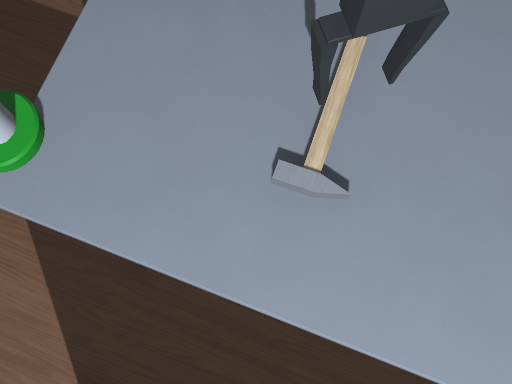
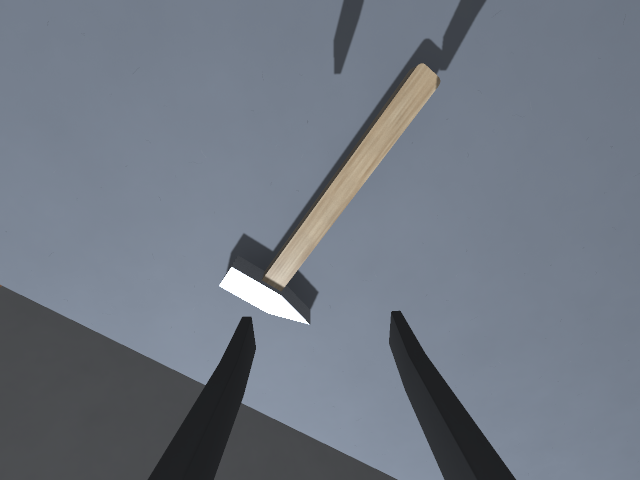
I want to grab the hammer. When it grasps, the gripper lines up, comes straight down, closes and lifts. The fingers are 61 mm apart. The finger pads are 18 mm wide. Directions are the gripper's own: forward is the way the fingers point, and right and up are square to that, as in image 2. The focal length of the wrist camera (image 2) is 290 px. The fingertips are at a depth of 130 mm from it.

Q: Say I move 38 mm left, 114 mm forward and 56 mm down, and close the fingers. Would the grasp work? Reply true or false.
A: true
